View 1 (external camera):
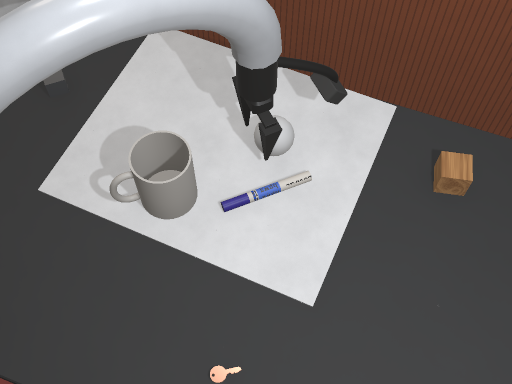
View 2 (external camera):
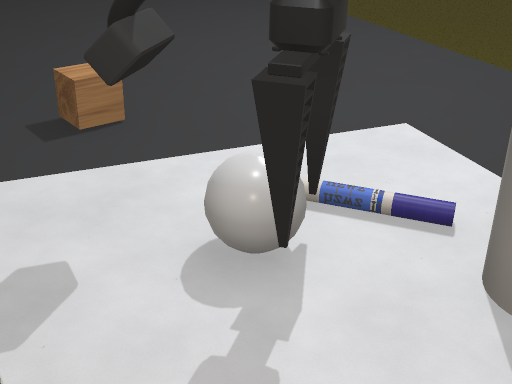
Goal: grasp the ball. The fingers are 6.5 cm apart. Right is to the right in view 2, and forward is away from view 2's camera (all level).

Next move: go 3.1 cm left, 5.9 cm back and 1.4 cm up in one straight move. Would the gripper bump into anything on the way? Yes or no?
Yes
